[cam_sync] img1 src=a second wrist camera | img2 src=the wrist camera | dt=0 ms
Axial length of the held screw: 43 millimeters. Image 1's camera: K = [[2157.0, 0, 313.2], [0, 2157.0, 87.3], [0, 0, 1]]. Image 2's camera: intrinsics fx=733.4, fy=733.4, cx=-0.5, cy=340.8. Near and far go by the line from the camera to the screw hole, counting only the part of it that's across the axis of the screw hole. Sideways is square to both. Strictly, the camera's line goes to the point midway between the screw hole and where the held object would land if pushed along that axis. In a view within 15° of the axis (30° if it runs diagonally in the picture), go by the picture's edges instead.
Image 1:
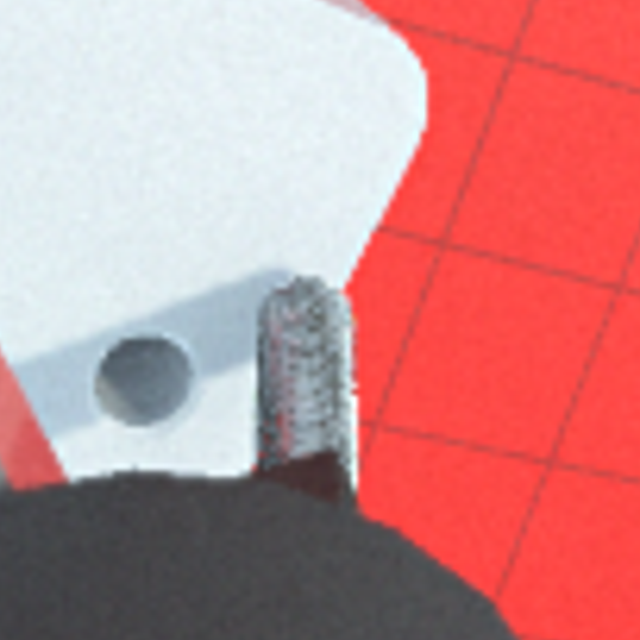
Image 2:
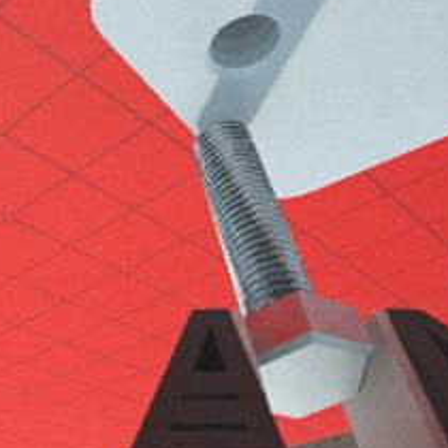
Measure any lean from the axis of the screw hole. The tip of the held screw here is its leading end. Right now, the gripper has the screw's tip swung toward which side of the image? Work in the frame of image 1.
Right
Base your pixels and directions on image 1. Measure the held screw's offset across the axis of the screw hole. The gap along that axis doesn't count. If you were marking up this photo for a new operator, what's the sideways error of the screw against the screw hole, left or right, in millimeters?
Right, 14.6 mm
